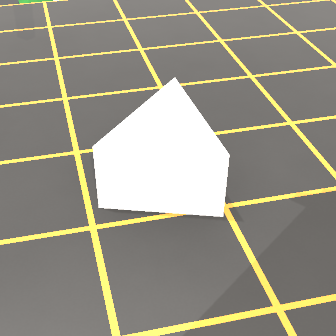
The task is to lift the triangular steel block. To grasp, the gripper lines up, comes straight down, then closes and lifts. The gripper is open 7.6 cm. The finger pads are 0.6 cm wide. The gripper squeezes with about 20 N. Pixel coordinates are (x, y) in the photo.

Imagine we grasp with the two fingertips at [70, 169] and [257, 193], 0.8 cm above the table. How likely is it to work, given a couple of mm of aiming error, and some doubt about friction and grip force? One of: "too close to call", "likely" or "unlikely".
likely
